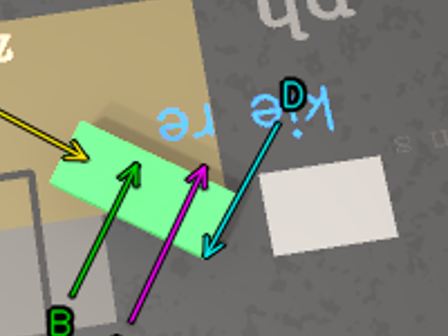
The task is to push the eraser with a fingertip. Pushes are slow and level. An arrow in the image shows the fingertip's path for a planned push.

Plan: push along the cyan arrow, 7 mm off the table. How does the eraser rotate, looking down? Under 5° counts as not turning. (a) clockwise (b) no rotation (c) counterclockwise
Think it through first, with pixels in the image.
The push goes from (278, 123) to (206, 256).
In the image, it goes mostly down.
The center of mass is at (143, 190).
The push's line passes right of the center of mass.
Pushing down, right of the center of mass, turns it clockwise.
Answer: a
